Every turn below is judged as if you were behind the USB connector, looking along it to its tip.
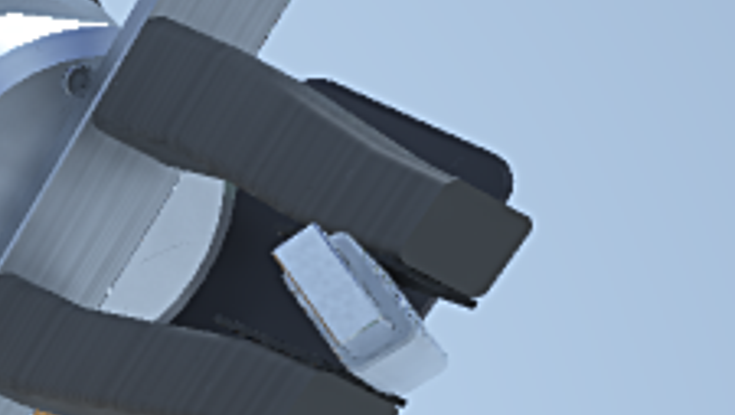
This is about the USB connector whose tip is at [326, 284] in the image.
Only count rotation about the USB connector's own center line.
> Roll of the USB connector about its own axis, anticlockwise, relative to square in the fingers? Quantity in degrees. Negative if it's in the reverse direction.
26

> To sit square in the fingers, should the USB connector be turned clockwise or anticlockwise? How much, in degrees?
clockwise, 26°
